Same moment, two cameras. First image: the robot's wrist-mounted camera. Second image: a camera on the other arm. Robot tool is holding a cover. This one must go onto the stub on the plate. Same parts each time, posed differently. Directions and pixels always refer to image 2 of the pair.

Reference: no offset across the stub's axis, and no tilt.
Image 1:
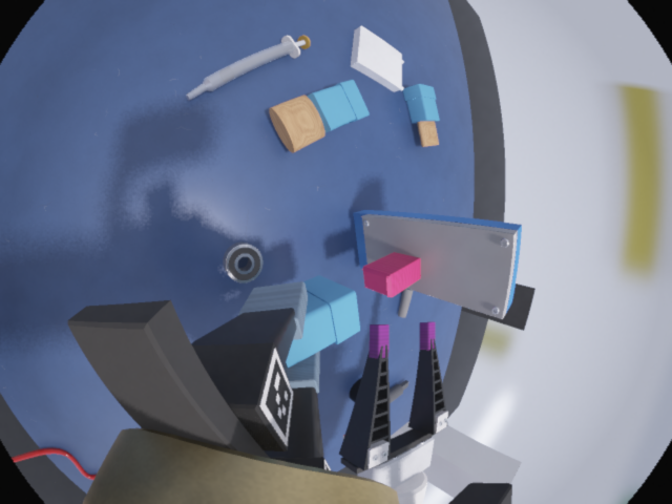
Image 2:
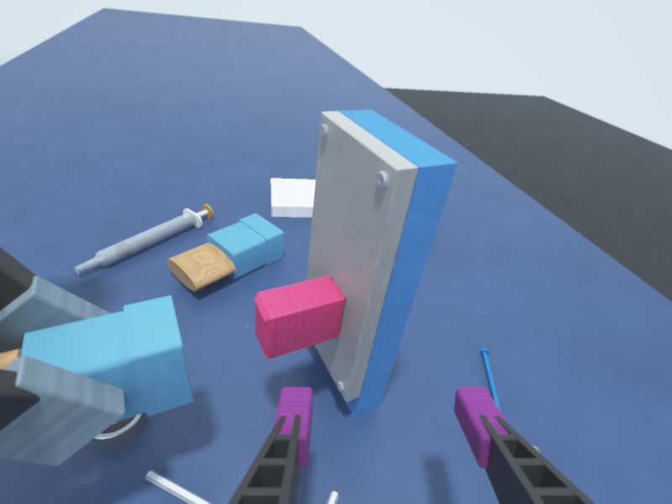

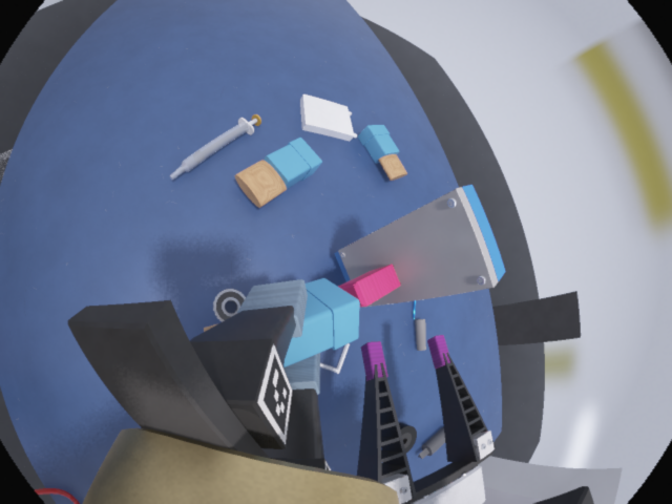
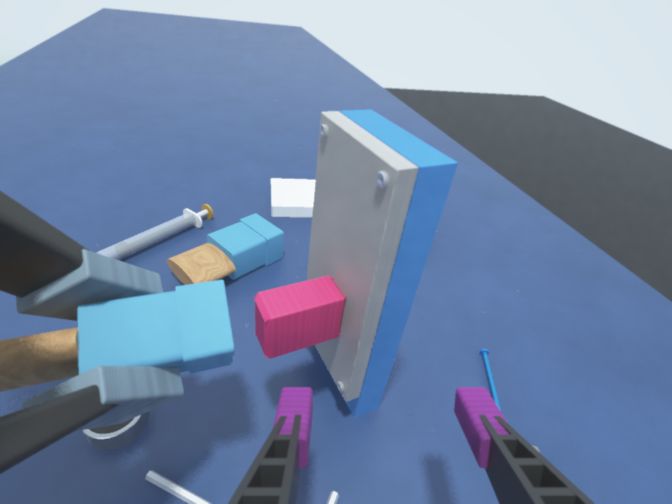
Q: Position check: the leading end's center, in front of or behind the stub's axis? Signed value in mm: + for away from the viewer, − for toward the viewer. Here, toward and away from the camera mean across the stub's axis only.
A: -7
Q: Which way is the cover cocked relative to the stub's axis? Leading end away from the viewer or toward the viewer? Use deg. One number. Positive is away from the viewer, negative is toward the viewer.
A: -4
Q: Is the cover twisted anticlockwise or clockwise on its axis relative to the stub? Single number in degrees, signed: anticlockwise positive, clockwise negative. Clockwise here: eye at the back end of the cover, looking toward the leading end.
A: -30
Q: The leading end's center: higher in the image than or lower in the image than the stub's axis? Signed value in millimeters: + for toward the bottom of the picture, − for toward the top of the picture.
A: -4
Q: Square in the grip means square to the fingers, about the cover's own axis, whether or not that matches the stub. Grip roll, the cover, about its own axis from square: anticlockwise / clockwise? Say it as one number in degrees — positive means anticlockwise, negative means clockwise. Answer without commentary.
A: -5
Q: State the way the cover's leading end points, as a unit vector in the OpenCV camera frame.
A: [0.93, -0.12, 0.35]

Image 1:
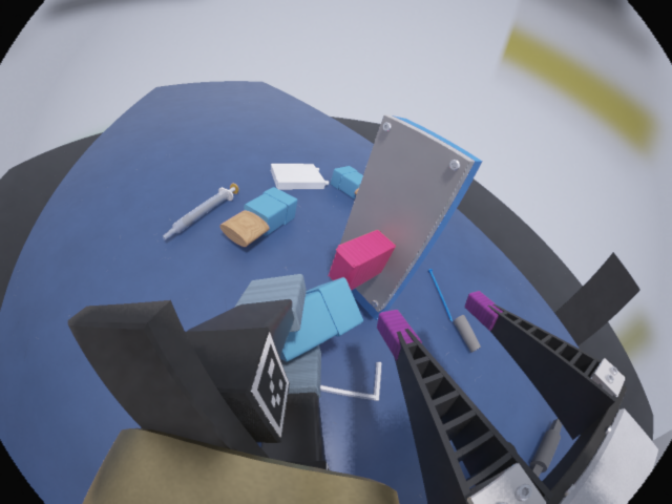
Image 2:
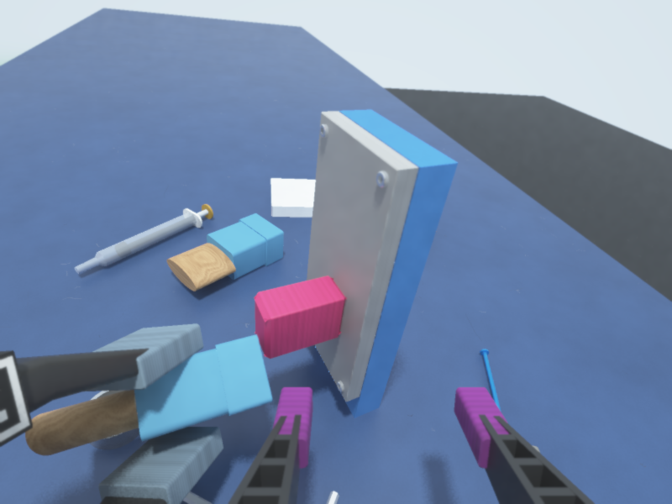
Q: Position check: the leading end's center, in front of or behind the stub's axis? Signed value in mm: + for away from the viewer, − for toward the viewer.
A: +8
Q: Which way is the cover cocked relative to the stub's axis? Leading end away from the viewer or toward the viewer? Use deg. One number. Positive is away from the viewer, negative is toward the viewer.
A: -4
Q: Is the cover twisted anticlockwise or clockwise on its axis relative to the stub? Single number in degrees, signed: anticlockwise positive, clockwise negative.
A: -31
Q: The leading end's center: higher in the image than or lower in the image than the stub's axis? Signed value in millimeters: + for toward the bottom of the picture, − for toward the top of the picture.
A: +17
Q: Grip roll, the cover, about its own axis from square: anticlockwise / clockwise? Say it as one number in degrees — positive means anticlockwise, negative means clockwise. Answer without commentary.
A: +26
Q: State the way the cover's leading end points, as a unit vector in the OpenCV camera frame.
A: [0.92, -0.18, 0.36]

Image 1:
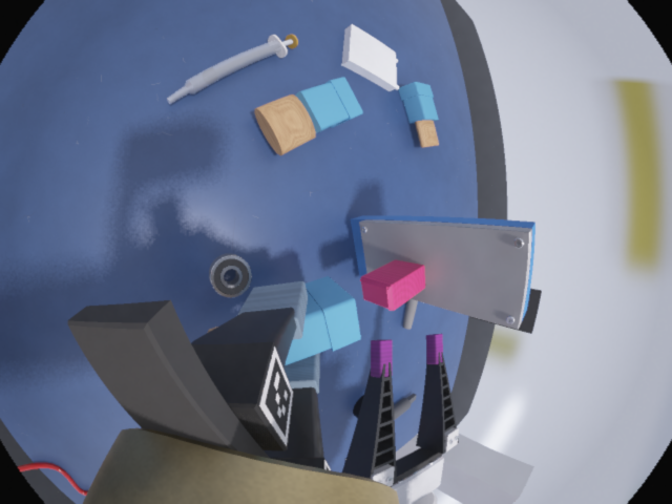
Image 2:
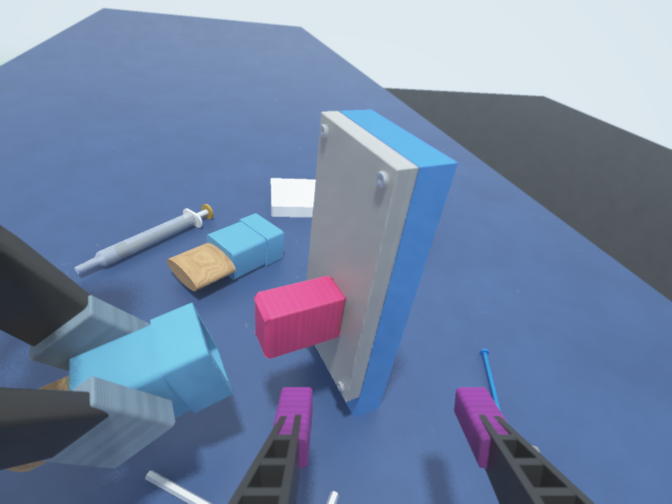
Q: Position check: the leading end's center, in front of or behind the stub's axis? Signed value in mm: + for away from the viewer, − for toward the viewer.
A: +4
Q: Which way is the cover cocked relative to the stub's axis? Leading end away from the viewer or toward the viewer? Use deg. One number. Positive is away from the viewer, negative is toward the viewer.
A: -10
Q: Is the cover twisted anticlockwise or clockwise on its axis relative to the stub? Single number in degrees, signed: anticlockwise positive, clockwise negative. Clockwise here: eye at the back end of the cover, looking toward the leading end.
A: -3
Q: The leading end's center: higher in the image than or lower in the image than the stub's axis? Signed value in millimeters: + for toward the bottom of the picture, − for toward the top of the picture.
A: +3
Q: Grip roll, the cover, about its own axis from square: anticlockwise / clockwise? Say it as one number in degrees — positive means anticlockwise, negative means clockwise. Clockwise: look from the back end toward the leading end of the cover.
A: 0
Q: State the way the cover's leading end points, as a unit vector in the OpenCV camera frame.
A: [0.88, -0.38, 0.28]

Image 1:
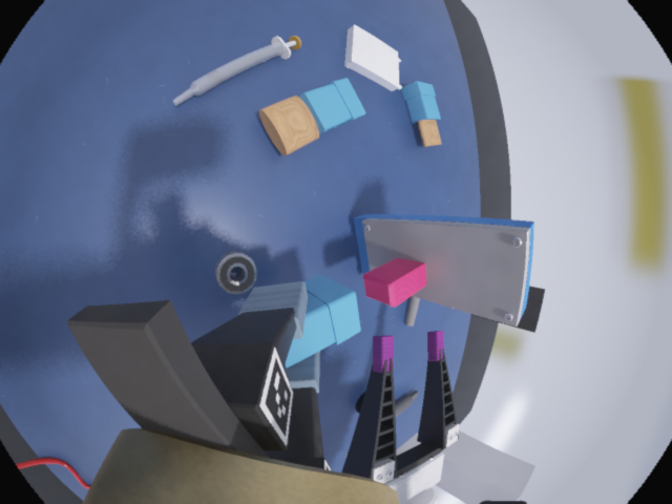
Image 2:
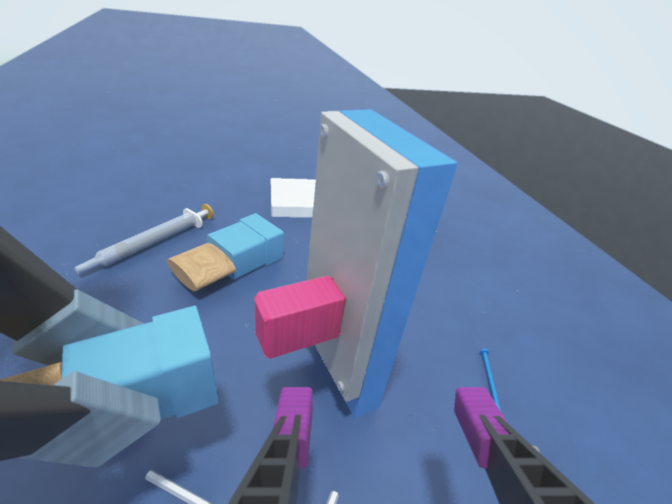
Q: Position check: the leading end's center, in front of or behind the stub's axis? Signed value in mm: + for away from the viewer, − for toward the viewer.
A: +6
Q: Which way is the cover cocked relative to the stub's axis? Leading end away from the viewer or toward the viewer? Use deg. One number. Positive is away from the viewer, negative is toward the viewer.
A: -1
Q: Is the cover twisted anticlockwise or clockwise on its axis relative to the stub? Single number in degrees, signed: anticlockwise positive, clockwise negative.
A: -3
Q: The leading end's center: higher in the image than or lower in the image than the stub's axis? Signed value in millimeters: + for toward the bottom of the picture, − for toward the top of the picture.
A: +5
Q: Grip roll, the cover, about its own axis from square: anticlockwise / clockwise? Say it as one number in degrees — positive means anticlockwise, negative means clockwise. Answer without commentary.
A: 0
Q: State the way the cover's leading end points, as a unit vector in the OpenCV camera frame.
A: [0.89, -0.21, 0.41]
